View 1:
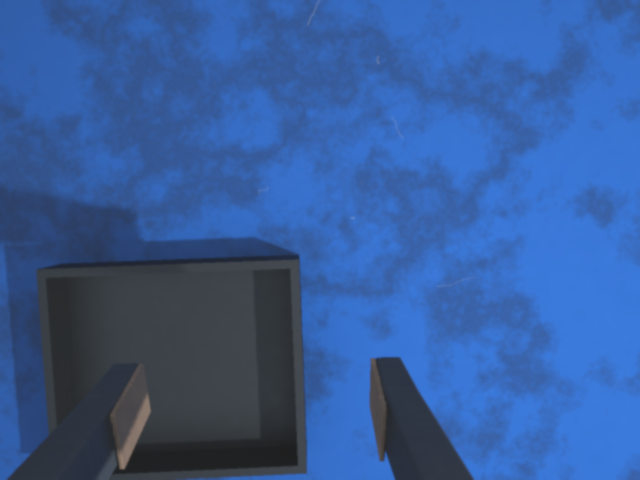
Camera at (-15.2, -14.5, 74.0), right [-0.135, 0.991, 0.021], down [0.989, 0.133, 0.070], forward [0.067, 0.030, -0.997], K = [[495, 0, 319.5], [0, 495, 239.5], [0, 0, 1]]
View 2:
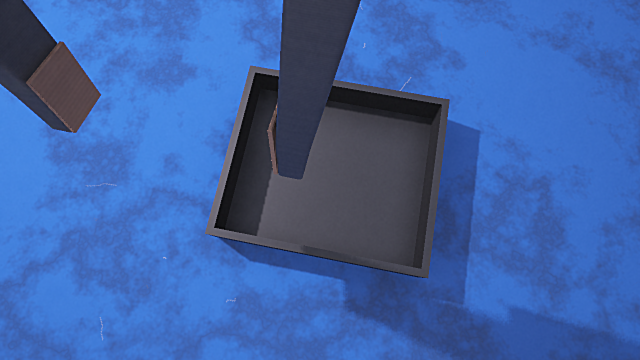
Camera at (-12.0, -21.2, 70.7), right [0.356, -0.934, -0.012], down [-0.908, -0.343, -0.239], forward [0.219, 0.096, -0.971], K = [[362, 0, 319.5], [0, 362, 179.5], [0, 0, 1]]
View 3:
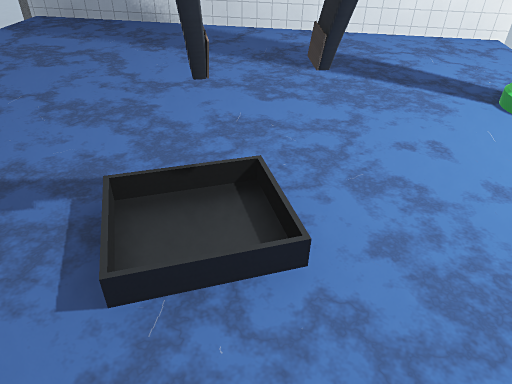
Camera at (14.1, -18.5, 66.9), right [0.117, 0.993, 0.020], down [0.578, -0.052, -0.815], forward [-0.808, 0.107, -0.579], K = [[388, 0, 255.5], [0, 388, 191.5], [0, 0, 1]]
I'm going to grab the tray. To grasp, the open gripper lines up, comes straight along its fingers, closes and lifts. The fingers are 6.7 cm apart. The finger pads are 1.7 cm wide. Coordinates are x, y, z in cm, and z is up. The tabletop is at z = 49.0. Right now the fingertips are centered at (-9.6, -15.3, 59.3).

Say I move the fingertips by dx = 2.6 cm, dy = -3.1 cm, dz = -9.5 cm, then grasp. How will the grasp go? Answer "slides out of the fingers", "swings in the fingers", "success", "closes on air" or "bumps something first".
bumps something first

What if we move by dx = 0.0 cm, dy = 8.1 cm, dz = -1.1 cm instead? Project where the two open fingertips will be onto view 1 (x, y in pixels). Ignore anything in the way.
(405, 406) and (608, 401)

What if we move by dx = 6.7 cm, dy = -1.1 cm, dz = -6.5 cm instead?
(154, 478) and (306, 473)

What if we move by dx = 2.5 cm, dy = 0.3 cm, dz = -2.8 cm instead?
(172, 426) and (359, 421)

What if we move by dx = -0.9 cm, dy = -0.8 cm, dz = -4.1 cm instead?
(164, 322) and (340, 318)

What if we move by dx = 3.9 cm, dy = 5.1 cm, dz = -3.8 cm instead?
(301, 466) and (474, 461)
